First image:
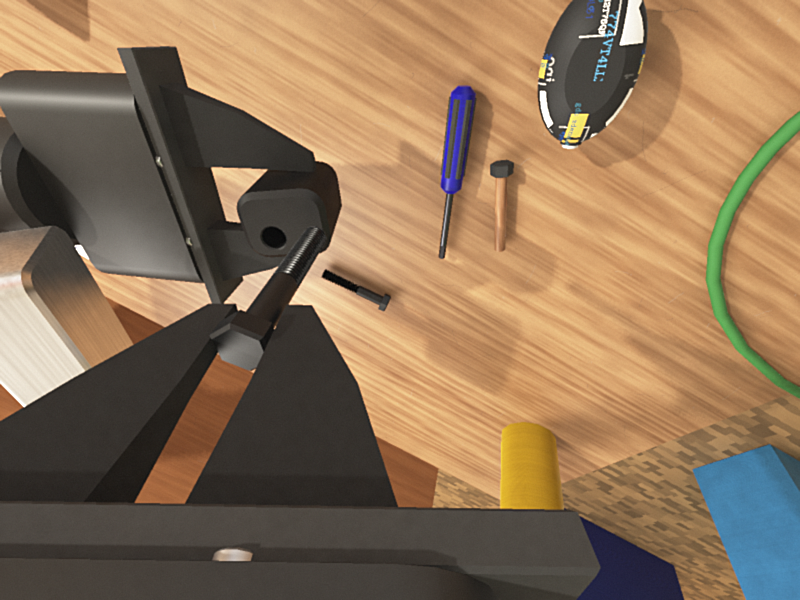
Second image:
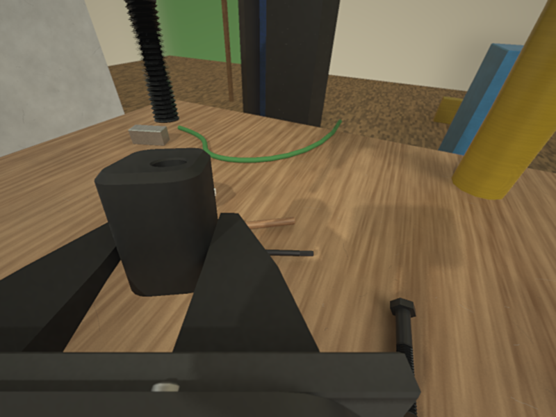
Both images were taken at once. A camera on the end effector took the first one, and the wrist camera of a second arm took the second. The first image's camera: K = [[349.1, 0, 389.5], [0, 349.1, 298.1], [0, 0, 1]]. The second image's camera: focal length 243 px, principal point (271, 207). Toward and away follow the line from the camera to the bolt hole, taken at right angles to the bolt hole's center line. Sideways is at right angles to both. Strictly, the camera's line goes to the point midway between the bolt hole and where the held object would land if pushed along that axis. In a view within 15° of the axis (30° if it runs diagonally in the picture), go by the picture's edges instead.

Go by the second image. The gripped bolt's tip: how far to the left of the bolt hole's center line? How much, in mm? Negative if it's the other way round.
-1.5
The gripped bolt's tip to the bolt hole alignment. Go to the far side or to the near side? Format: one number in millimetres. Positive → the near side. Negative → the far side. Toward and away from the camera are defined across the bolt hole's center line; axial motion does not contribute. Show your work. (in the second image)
The second image: tip at (167, 120), bolt hole at (169, 161)
The first image: tip at (315, 235), bolt hole at (273, 238)
Let g be the gap along the axis, d the offset away from the second image's camera, and s the offset to the right in the second image
s ≈ 1.5 mm
In the second image it looks 13.1 mm out along the axis: 0.97 g + 0.23 d = 13.1
In the first image it looks -8.1 mm out along the axis: 0.53 g - 0.72 d + 0.44 s = -8.1
Solving: g = 9.0 mm, d = 18.8 mm
So: 18.8
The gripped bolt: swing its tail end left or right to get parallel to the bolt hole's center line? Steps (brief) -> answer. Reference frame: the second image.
Tip at (167, 120)
20 mm back along its center line: (150, 45)
If it were straight, that would be at (153, 46)
The difference has a component of 3.0 px left
At about 3.86 px/mm, that's 3.0 / 3.86 = 0.8 mm
Its tail end leans asin(0.8 / 20) = 2° that way, so its tip points right
So: Right
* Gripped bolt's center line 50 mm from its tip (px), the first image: (250, 334)
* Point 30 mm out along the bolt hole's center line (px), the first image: (246, 283)
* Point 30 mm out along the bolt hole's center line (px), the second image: (143, 26)
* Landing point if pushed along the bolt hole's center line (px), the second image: (172, 148)
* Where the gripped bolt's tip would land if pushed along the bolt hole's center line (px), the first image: (320, 224)
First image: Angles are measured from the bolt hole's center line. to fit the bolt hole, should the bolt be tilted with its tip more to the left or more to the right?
left
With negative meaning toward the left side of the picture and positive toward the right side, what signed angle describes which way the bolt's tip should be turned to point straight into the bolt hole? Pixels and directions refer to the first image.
-6°
